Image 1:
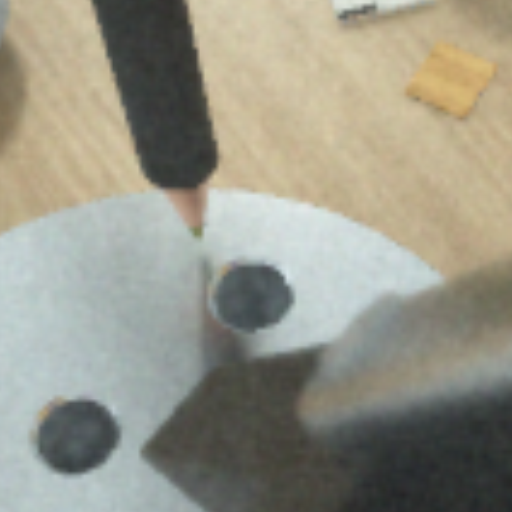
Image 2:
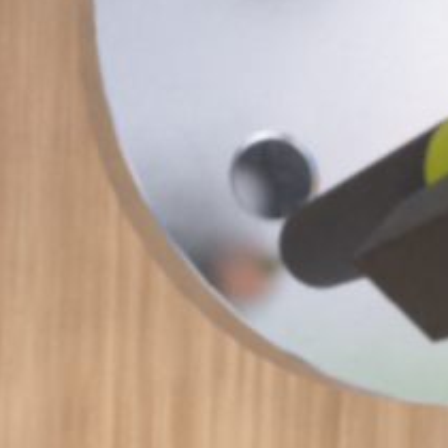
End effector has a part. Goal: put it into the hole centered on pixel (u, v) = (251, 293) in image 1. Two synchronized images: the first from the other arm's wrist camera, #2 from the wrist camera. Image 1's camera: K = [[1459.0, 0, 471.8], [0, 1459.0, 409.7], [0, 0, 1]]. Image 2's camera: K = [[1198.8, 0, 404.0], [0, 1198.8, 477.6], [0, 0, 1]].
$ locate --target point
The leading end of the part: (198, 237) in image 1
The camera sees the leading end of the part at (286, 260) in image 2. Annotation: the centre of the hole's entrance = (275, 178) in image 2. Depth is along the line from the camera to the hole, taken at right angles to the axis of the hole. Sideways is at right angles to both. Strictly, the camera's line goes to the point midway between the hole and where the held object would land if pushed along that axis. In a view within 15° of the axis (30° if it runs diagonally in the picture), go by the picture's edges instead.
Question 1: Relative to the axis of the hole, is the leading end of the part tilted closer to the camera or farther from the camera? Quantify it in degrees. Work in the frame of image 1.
0 degrees
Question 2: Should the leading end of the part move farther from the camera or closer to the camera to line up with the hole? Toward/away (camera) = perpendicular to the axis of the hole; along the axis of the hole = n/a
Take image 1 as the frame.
Closer
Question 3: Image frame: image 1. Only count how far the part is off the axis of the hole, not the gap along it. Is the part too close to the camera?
No.
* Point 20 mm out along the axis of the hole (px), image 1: (236, 238)
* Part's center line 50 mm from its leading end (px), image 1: (156, 69)
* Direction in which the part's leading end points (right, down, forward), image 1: [-0.03, 0.43, 0.90]
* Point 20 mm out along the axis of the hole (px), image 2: (303, 160)
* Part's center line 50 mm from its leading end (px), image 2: (362, 227)
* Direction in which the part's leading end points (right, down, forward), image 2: [-0.31, -0.08, 0.95]
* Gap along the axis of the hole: 3 mm
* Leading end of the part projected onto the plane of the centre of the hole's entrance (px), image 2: (283, 261)
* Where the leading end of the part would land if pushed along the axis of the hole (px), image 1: (201, 244)
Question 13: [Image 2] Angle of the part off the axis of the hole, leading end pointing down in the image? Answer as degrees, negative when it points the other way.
1
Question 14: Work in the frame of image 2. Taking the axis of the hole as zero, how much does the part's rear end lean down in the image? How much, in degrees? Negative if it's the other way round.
-1
